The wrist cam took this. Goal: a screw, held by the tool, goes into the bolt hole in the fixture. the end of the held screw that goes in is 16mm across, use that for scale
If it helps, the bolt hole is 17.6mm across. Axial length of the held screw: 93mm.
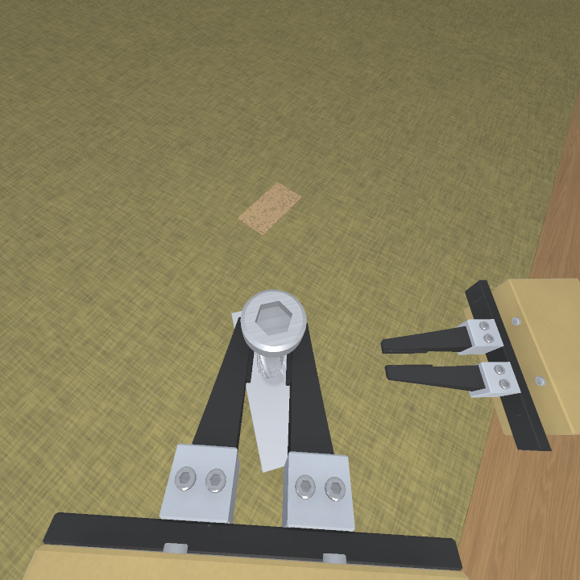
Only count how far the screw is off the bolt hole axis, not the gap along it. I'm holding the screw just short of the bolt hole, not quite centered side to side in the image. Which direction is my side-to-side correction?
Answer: Rightward.
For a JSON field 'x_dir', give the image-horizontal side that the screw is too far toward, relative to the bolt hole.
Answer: left
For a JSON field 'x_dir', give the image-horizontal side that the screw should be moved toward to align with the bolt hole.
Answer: right
